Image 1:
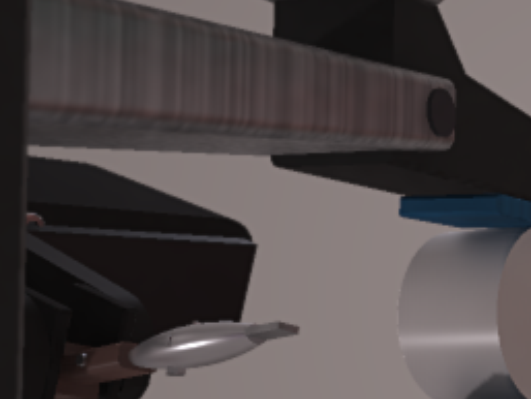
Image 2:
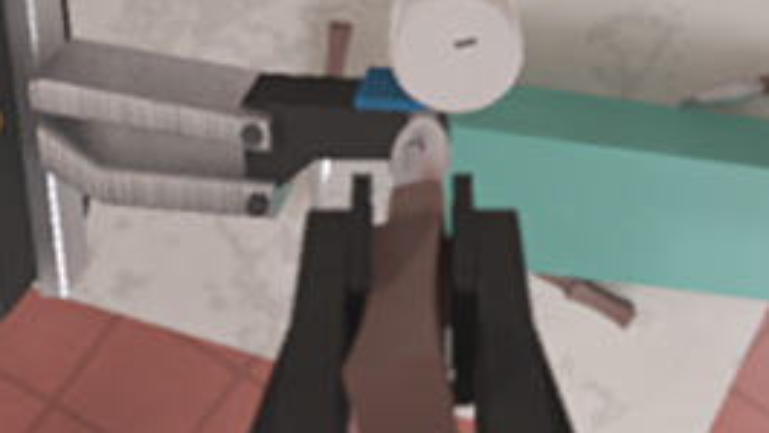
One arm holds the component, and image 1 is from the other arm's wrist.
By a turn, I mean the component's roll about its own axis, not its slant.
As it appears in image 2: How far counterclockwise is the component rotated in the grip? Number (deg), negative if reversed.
13
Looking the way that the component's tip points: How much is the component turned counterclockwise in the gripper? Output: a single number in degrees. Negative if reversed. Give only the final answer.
13
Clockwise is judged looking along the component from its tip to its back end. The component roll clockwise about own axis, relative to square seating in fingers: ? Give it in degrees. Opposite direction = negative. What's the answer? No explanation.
13
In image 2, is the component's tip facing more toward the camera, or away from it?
Away
